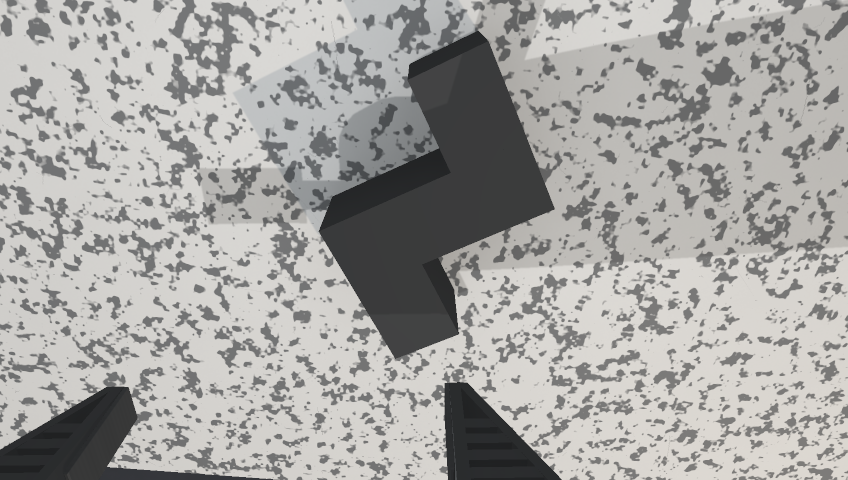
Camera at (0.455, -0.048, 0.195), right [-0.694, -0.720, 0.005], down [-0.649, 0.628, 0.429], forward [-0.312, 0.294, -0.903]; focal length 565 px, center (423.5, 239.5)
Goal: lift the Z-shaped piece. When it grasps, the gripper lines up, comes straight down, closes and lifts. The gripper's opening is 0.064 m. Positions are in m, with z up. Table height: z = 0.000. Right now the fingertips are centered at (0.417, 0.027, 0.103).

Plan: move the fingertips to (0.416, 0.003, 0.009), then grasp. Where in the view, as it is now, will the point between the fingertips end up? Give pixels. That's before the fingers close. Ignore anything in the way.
(392, 178)

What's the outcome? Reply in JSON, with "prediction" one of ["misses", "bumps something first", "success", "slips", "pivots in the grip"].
{"prediction": "bumps something first"}

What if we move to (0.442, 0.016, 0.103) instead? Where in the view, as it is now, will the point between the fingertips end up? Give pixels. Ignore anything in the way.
(221, 293)
